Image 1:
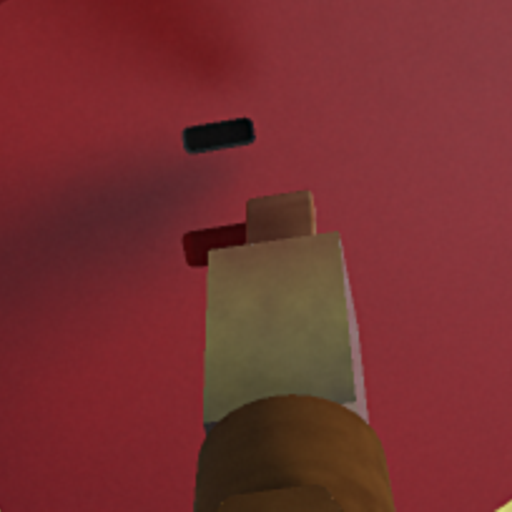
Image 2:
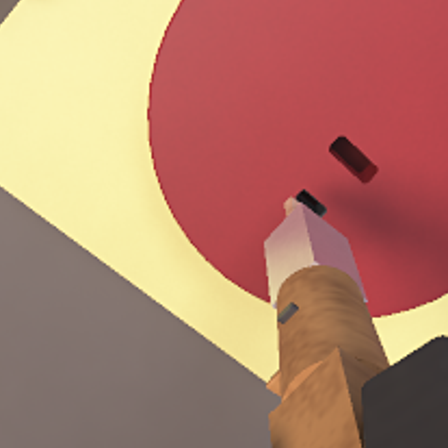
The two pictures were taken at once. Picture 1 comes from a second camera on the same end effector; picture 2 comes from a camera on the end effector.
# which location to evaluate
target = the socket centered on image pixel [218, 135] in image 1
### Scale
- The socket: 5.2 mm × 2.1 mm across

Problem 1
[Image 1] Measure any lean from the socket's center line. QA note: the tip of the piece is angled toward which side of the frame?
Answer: Right
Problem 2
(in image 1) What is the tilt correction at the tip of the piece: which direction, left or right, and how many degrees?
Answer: Left, 5°
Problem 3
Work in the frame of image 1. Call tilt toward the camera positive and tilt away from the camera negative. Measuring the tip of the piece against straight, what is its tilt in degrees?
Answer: -3°
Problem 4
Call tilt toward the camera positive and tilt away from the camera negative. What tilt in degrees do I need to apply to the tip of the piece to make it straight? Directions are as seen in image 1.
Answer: +3°
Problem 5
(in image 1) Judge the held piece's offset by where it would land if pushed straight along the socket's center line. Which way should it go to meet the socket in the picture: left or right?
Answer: Left
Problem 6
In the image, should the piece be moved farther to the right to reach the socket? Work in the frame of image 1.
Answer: No
